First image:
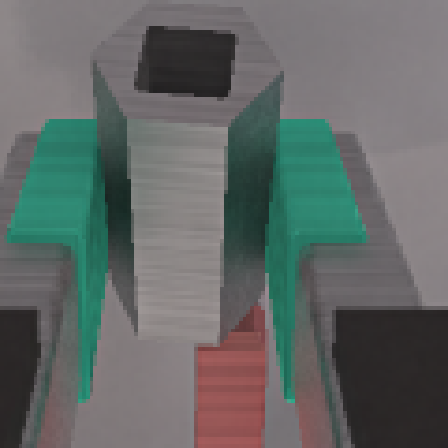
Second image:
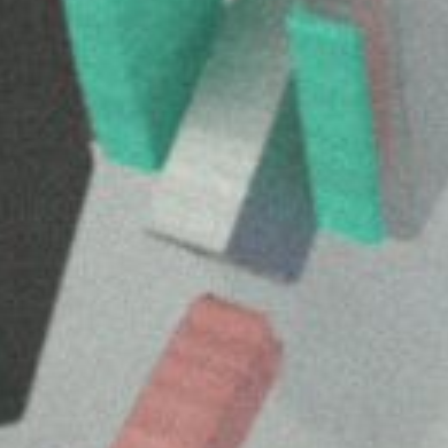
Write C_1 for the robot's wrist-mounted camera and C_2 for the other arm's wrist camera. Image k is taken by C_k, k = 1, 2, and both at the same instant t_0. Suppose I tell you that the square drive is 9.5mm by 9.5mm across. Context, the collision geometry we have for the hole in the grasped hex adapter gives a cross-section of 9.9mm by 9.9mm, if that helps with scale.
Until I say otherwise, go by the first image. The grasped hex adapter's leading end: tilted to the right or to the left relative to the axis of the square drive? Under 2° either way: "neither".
neither
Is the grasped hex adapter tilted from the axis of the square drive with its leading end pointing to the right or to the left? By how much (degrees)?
Left, 0.4°
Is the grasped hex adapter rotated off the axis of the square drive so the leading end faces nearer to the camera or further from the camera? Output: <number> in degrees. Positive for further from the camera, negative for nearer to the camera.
20.1
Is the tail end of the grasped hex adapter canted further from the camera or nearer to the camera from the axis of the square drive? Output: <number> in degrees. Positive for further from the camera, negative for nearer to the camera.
-20.1
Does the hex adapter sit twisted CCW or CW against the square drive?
It sits twisted 6.4° CW.
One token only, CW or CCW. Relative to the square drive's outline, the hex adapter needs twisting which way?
CCW
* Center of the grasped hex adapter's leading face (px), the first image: (186, 287)
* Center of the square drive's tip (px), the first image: (231, 318)
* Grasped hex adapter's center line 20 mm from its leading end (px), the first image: (186, 191)
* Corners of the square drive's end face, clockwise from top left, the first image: (201, 301), (258, 301), (261, 336), (202, 336)
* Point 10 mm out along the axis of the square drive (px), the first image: (232, 256)
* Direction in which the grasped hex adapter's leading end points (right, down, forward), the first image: [0.00, 0.64, 0.77]
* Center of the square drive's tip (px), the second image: (245, 317)
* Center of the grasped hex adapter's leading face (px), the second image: (218, 259)
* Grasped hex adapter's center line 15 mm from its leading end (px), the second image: (266, 132)
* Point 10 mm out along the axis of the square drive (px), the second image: (285, 241)
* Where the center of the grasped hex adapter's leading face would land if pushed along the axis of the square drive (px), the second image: (196, 299)
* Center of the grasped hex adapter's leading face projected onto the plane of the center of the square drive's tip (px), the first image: (186, 319)
